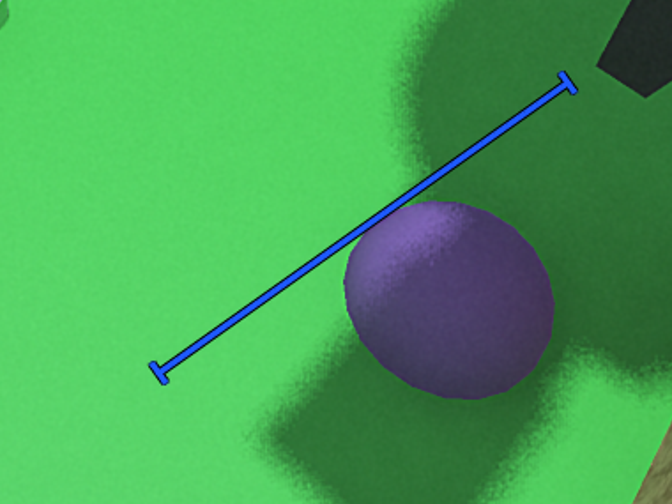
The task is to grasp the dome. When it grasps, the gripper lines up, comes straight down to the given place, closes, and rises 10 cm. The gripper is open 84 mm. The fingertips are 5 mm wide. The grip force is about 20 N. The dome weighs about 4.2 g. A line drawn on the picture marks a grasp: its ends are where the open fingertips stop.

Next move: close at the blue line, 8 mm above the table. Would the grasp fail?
Yes
